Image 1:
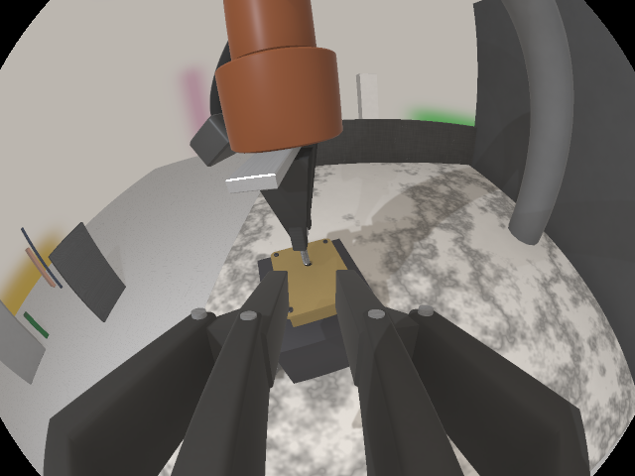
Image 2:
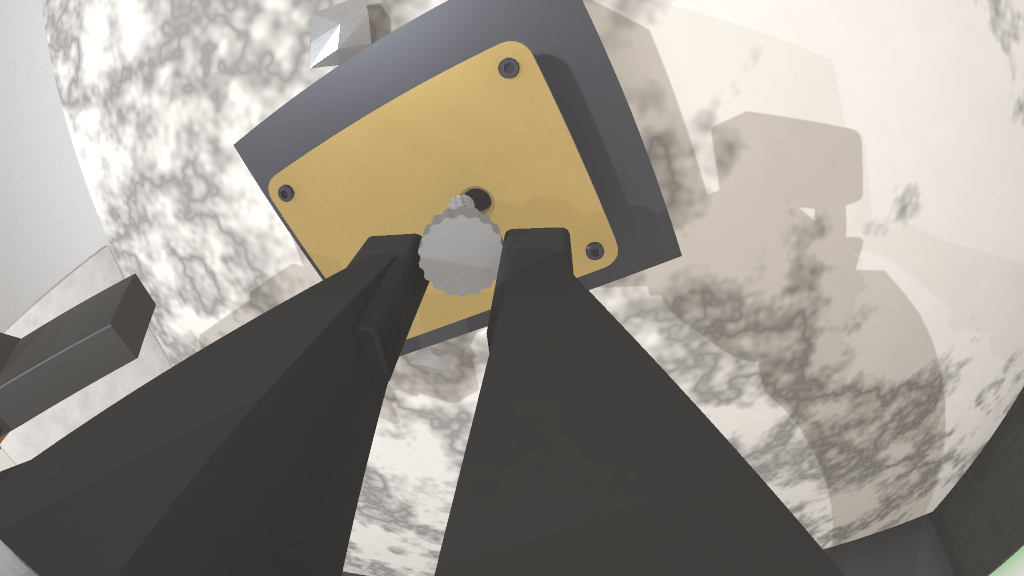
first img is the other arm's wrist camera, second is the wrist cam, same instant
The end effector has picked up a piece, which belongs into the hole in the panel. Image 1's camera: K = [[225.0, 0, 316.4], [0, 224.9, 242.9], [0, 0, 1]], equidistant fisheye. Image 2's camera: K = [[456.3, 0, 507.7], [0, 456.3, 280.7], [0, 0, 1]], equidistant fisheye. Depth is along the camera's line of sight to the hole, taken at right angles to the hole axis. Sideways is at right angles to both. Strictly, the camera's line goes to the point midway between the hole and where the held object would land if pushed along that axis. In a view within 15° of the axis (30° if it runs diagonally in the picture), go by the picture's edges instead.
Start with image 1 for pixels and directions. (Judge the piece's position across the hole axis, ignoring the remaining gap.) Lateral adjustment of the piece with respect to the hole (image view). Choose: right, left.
Right

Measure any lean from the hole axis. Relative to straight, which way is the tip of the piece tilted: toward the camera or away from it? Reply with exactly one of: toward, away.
toward

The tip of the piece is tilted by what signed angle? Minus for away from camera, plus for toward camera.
+11.4°

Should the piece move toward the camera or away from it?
away

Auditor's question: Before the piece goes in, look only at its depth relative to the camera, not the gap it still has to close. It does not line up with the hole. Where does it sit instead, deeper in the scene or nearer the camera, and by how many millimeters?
Nearer the camera, 3 mm

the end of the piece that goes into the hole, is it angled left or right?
right

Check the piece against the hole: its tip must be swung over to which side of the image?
Left
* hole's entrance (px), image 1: (308, 262)
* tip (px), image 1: (306, 262)
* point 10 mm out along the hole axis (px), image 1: (306, 253)
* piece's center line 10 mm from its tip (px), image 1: (304, 252)
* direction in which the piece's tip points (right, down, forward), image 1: [0.18, 0.87, 0.46]
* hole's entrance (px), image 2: (476, 203)
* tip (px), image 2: (461, 206)
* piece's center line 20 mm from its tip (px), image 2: (461, 235)
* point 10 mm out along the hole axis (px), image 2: (469, 221)
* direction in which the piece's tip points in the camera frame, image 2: [-0.10, -0.42, 0.90]
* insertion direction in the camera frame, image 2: [0.07, -0.52, 0.85]
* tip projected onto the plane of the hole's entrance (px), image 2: (463, 202)
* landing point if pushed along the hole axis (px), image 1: (307, 265)
